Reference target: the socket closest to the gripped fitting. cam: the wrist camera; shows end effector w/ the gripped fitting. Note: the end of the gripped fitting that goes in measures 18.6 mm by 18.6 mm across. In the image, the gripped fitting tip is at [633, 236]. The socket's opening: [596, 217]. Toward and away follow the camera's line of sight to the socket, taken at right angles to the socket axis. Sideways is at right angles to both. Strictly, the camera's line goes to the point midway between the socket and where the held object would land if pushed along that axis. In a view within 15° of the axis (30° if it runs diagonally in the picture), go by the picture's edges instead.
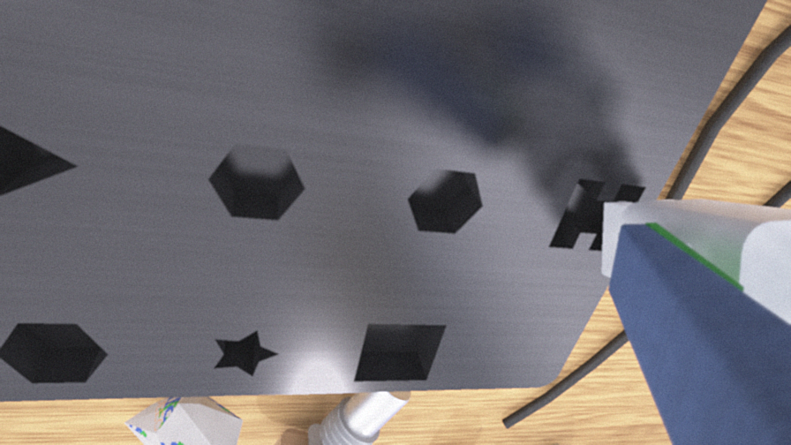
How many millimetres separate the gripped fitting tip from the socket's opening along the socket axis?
8.1 mm
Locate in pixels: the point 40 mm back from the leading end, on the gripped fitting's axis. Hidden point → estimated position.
[782, 274]
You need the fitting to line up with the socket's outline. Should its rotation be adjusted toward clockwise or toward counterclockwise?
It should be adjusted toward clockwise.
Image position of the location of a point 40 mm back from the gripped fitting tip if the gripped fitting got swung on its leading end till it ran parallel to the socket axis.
[765, 351]
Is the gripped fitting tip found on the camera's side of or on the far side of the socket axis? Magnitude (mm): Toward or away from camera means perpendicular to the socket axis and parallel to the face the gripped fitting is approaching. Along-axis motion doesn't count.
Far side, 5.7 mm
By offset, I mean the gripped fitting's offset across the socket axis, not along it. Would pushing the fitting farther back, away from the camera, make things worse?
Yes
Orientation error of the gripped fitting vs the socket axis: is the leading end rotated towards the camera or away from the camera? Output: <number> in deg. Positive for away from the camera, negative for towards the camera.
17.1
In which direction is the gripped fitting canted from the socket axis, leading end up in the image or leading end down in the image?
Down
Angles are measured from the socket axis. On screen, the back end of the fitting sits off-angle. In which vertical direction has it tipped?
Up
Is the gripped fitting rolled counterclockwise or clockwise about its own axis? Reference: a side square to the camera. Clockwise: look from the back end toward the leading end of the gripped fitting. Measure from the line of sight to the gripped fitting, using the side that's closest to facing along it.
Counterclockwise
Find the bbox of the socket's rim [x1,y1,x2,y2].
[549, 179, 644, 251]
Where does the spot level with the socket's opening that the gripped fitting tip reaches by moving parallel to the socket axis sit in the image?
[615, 219]
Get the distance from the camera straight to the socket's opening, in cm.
13.8 cm
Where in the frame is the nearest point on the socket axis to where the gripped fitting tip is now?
[614, 233]
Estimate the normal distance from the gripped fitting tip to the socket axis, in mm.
6.4 mm
